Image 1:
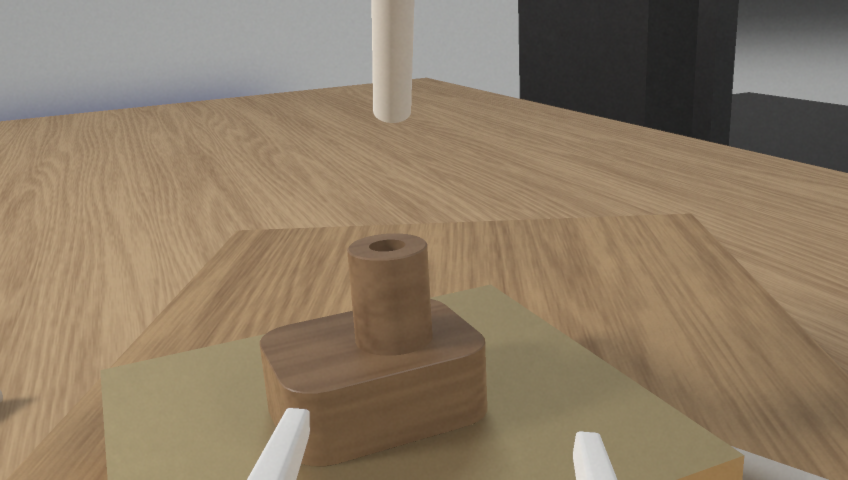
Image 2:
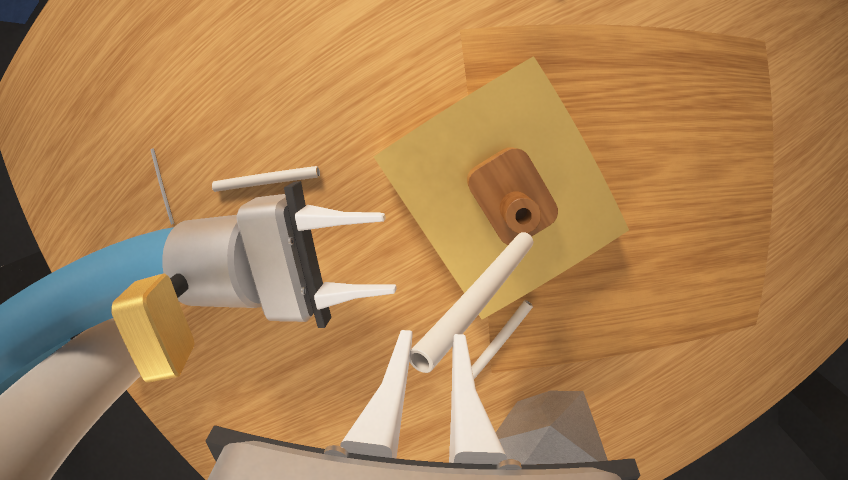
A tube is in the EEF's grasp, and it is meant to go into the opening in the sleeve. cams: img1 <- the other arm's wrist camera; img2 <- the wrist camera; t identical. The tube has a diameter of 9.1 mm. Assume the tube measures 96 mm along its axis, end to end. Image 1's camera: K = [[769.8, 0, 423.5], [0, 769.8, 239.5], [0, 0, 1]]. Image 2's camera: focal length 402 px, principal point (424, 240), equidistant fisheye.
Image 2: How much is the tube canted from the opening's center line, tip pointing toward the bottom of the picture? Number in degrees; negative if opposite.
-10

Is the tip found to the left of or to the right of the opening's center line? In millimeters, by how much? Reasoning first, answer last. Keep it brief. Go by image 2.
Tip at (524, 241), opening at (523, 216)
Gap along the axis ≈ 36.1 mm
Pushed straight in, it lands at (513, 224)
Its miss has a component of 10.0 px to the left
Scale that way ≈ 1.7 px/mm
Offset = 10.0 / 1.7 = 5.9 mm
Final answer: Left, 5.9 mm

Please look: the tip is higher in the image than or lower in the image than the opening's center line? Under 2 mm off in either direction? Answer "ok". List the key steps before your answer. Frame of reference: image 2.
Tip at (524, 241), opening at (523, 216)
Gap along the axis ≈ 36.1 mm
Pushed straight in, it lands at (513, 224)
Its miss has a component of 8.7 px toward the bottom of the picture
Scale that way ≈ 1.71 px/mm
Offset = 8.7 / 1.71 = 5.1 mm
Final answer: Lower

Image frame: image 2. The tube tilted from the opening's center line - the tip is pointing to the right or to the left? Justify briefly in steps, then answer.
Tip at (524, 241)
50 mm back along its center line: (483, 290)
If it were straight, that would be at (548, 276)
The difference has a component of 61.1 px to the left
At about 2.59 px/mm, that's 61.1 / 2.59 = 23.6 mm
Its back end leans asin(23.6 / 50) = 28° that way, so its tip points to the right
Final answer: Right

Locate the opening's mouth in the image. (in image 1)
(387, 245)

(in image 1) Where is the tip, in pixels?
(392, 110)

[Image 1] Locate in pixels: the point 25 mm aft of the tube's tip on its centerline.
(392, 18)

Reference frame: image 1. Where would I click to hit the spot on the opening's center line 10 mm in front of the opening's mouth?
(384, 208)

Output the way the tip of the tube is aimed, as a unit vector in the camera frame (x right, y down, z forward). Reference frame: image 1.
[-0.04, 0.67, 0.74]

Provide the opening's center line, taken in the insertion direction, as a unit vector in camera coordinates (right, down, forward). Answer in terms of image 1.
[0.06, 0.95, 0.31]

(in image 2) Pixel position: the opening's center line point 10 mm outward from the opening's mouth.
(526, 219)

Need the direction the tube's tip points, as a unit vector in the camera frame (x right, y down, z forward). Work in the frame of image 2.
[0.52, -0.38, 0.77]

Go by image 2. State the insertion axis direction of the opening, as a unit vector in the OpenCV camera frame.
[0.06, -0.26, 0.96]

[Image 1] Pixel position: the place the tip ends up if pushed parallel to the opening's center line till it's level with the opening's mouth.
(401, 253)
